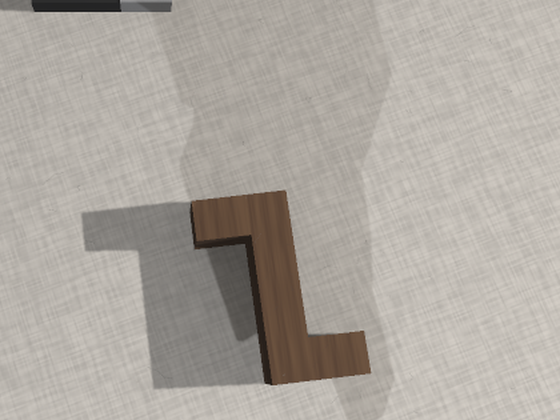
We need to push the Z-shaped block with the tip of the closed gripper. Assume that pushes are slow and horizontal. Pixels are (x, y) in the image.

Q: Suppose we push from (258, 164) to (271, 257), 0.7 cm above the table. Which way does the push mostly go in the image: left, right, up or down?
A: down

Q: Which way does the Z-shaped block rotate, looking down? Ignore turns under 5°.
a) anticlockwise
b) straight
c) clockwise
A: b
